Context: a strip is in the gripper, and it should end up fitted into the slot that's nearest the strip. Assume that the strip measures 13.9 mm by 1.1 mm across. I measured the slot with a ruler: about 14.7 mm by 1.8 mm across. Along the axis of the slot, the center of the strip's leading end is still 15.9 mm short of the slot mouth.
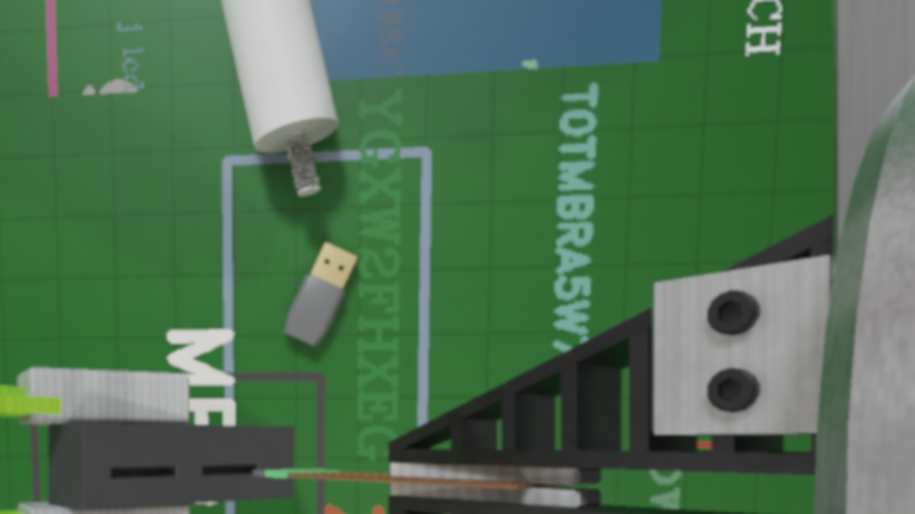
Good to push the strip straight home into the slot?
Yes. It's lined up and straight, so slide it straight in.
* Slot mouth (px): (231, 470)
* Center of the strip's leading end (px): (279, 472)
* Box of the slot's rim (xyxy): [203, 465, 258, 475]
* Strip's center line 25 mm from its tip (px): (374, 476)
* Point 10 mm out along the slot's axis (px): (261, 471)
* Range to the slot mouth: 16.3 cm
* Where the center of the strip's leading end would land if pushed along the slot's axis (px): (231, 470)
